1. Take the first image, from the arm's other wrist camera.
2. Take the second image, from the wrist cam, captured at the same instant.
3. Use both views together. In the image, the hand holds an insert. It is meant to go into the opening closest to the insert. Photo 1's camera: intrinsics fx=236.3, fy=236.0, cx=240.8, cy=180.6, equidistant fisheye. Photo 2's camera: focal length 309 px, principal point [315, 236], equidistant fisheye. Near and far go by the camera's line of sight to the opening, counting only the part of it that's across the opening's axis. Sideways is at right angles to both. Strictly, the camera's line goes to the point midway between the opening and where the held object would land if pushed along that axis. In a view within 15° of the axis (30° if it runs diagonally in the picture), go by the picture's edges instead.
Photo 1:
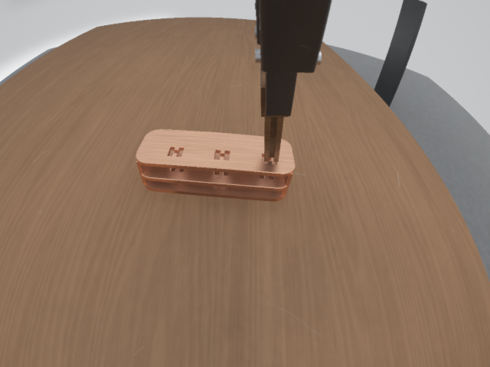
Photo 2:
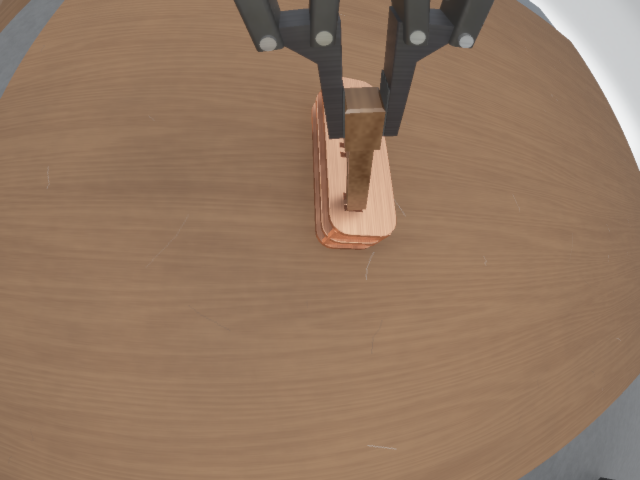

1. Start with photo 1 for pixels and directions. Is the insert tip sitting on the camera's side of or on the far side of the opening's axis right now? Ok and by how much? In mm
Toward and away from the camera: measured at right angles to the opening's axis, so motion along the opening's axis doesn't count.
Far side, 1 mm
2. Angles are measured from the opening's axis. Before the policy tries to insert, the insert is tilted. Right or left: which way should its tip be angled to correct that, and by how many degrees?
Left, 4 degrees
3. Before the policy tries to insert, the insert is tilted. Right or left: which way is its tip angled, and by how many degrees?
Right, 4 degrees
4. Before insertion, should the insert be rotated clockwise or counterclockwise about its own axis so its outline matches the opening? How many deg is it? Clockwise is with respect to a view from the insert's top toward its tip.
0 deg
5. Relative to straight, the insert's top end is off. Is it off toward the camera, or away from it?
toward
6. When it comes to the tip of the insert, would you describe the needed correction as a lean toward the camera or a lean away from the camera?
Toward
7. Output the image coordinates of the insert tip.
[271, 155]
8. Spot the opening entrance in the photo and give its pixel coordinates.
[269, 158]
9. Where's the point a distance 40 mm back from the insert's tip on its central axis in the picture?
[273, 120]
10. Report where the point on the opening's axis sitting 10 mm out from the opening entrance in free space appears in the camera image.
[271, 148]
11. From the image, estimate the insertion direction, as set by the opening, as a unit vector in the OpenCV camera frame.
[-0.08, 0.68, 0.73]
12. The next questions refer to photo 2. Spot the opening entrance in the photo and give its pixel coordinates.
[353, 202]
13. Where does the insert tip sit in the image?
[355, 202]
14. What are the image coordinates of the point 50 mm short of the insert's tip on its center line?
[360, 141]
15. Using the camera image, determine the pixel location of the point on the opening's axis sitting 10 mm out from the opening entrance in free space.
[359, 195]
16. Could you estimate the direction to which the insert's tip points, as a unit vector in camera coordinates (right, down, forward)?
[0.07, 0.41, 0.91]
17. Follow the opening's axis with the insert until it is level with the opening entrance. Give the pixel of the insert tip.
[354, 203]
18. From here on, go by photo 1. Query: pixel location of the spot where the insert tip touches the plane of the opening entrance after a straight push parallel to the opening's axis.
[270, 158]
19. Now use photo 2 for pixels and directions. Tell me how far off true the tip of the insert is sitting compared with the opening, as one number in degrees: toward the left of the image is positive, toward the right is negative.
-19°
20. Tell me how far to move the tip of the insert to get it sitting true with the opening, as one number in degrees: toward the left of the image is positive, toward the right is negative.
19°
